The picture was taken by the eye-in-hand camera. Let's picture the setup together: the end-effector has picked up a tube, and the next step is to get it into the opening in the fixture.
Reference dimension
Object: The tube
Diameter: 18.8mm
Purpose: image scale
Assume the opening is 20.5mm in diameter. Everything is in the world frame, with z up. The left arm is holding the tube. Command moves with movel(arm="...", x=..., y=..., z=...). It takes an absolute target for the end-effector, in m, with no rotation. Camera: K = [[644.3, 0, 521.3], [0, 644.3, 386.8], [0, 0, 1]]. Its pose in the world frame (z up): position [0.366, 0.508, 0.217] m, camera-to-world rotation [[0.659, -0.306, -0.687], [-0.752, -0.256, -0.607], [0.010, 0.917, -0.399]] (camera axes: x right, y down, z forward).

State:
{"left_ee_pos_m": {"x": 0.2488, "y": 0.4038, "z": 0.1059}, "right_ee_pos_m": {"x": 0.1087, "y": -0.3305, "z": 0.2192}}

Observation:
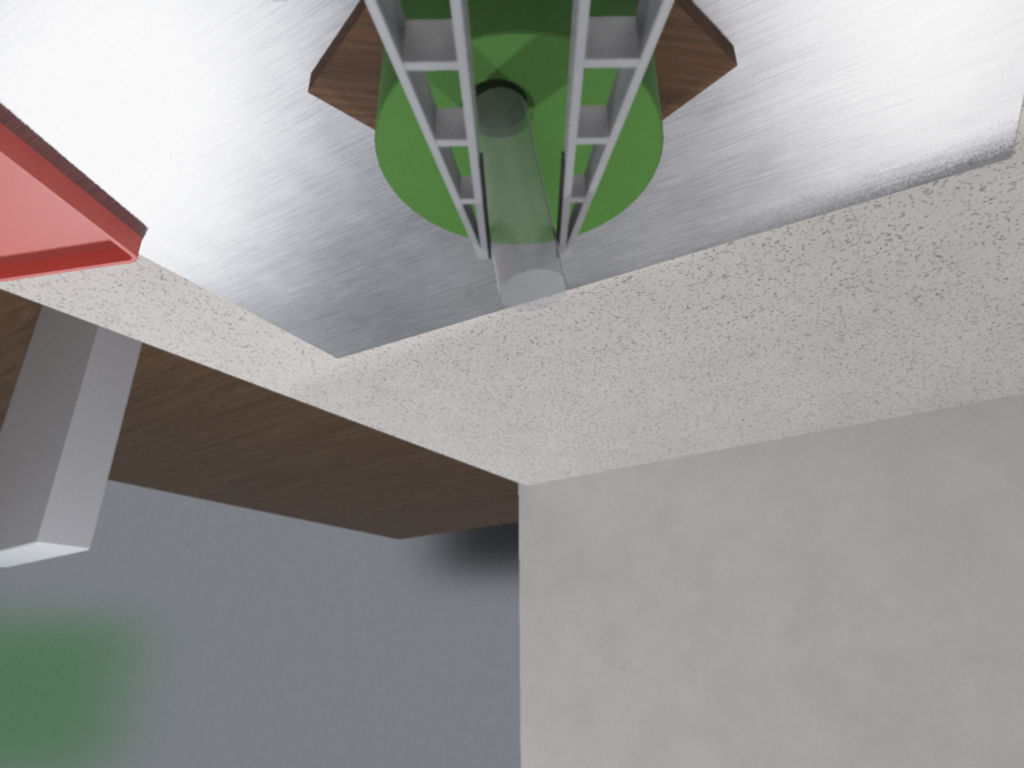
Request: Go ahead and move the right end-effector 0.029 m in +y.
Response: movel(arm="right", x=0.1087, y=-0.3015, z=0.2192)
